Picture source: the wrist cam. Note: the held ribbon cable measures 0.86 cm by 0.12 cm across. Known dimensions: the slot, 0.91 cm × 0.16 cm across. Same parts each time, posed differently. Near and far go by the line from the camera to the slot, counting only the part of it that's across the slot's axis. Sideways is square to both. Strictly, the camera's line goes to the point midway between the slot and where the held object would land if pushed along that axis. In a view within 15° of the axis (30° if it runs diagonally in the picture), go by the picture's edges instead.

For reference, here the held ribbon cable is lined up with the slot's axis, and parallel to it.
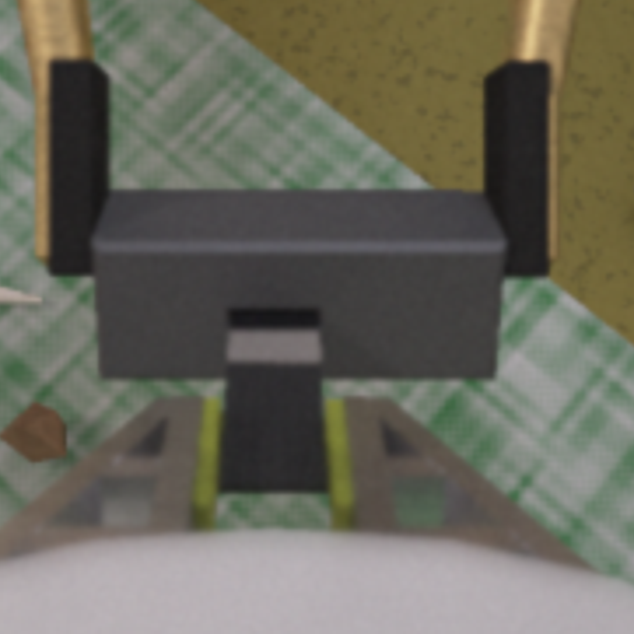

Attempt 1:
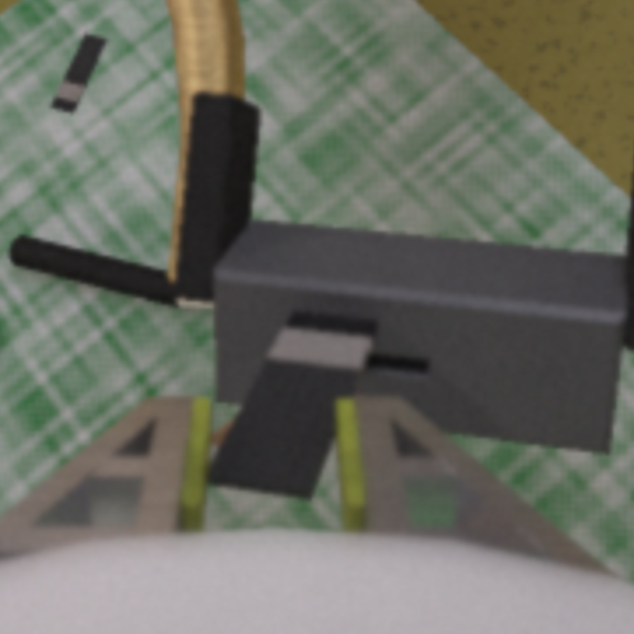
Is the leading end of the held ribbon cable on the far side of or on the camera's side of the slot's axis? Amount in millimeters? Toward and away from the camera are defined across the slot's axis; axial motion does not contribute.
2.7 mm to the camera's side

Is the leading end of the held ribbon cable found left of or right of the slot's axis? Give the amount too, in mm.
6.1 mm left

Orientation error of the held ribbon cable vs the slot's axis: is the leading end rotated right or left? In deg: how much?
1° left

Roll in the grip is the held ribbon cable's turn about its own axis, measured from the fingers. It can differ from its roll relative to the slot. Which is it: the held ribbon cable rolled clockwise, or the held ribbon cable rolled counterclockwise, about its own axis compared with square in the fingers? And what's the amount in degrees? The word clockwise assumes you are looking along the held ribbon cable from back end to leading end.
0°

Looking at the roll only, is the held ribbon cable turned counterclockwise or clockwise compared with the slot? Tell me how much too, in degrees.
0°

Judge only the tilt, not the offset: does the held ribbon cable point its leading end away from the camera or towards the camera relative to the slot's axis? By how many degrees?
1° towards
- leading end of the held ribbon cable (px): (334, 320)
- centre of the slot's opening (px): (382, 363)
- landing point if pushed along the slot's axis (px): (336, 317)
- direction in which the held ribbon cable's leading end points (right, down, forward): [0.24, -0.36, 0.90]

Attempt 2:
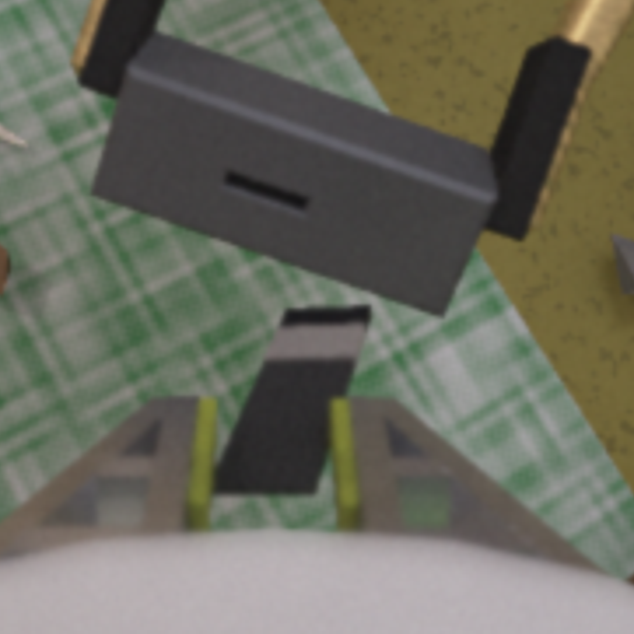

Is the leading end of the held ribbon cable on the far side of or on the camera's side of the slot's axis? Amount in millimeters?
6.6 mm to the far side

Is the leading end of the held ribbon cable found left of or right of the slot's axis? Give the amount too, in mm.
8.8 mm right

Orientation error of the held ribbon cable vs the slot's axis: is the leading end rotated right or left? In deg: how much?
6° right

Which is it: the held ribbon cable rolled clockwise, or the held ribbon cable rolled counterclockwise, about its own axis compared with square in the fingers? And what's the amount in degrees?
9° counterclockwise

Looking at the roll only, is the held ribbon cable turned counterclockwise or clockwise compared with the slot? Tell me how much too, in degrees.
27° counterclockwise

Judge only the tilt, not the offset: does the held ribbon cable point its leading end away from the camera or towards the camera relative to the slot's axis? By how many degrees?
3° towards
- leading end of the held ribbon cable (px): (329, 311)
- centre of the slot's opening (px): (266, 193)
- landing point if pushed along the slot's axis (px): (335, 265)
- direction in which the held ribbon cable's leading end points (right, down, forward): [0.21, -0.40, 0.89]

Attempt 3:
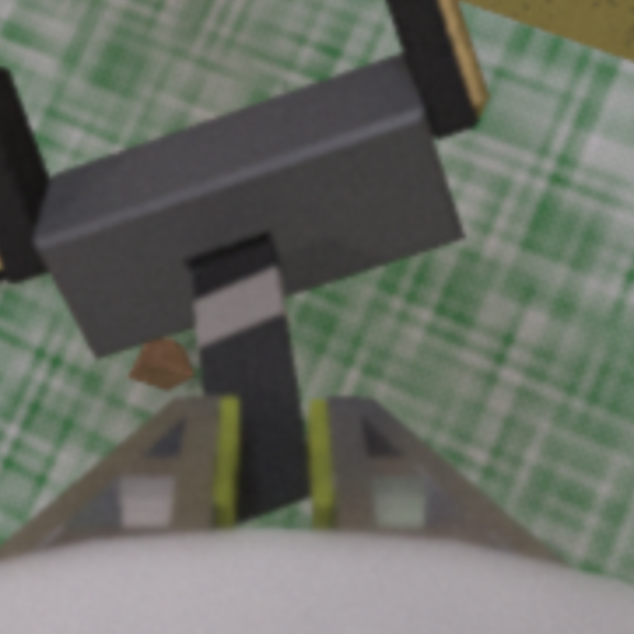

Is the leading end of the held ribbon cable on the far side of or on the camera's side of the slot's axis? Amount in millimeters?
1.4 mm to the camera's side

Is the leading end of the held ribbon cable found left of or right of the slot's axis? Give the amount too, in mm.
0.5 mm right

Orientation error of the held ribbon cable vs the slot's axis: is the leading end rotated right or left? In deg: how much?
4° left

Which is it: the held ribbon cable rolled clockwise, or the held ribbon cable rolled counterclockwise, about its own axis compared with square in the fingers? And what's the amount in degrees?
26° counterclockwise

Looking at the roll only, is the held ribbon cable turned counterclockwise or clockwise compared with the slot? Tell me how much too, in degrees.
6° counterclockwise

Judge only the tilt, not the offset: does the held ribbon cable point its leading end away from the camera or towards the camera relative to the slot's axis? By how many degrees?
12° towards
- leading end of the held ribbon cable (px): (234, 260)
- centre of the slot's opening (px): (229, 253)
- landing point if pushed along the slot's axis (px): (234, 241)
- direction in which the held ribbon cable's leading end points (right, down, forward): [-0.11, -0.63, 0.76]

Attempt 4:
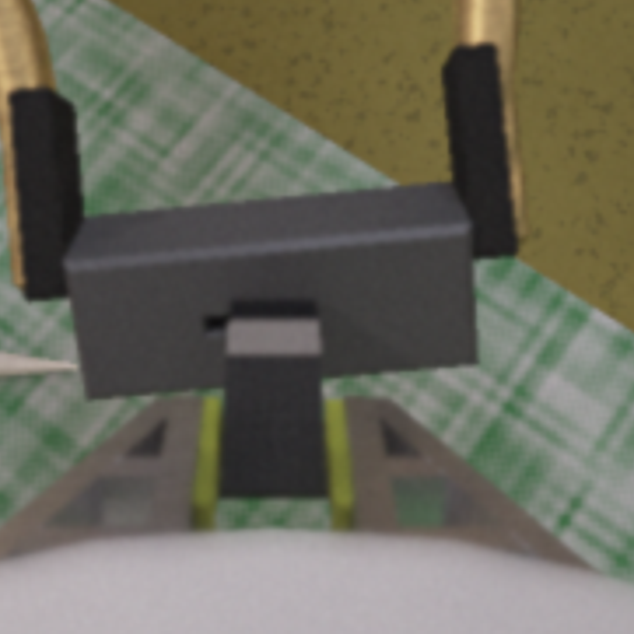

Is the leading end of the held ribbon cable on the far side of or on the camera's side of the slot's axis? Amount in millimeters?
2.3 mm to the camera's side

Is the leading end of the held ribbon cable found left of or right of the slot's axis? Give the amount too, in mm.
2.3 mm right

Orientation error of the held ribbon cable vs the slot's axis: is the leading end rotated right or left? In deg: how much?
1° left

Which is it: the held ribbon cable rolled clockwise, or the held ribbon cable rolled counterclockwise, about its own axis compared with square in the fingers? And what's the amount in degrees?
0°

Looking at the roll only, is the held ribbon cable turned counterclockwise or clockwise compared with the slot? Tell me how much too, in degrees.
6° clockwise

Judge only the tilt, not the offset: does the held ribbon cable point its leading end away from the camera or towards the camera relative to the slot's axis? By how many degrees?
7° towards
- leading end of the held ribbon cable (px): (273, 305)
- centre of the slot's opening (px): (249, 322)
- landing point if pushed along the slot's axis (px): (273, 301)
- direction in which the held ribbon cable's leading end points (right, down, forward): [-0.01, -0.42, 0.91]

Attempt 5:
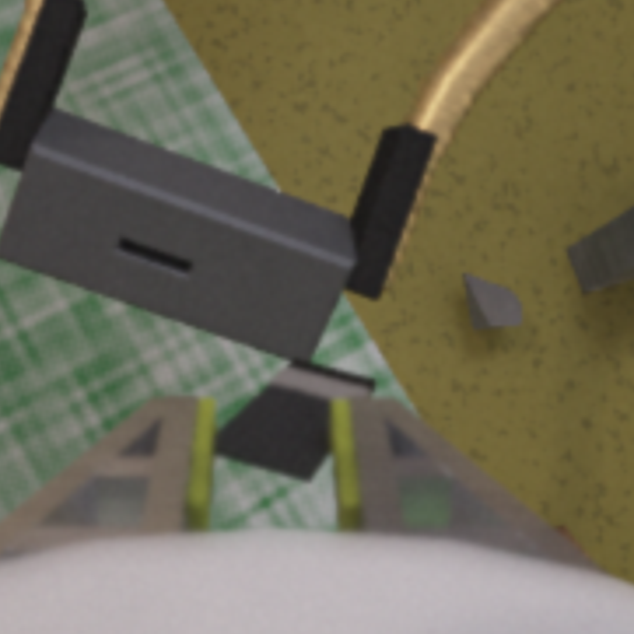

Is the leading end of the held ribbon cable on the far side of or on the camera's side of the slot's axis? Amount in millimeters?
0.5 mm to the far side

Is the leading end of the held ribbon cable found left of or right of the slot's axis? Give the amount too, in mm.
20.6 mm right

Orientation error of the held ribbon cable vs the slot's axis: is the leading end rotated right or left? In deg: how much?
15° right

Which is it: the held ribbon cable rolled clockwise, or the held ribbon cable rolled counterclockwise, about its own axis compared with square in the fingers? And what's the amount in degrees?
12° clockwise

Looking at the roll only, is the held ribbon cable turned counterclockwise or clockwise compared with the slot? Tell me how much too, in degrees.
12° counterclockwise

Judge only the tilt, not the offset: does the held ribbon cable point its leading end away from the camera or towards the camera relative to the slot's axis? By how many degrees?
14° away
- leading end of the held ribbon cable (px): (334, 374)
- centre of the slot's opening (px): (154, 257)
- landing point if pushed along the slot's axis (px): (324, 273)
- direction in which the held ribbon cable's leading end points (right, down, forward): [0.24, -0.10, 0.97]
